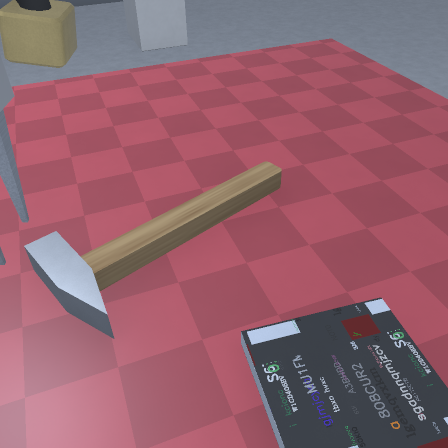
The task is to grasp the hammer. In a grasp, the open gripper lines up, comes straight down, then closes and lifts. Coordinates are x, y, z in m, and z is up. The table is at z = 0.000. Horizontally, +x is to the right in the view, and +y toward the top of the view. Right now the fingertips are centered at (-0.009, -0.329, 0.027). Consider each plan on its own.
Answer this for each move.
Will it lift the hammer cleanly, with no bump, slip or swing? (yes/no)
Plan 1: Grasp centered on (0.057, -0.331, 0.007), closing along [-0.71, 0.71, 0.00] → yes
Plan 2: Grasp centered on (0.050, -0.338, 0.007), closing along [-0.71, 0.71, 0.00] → yes
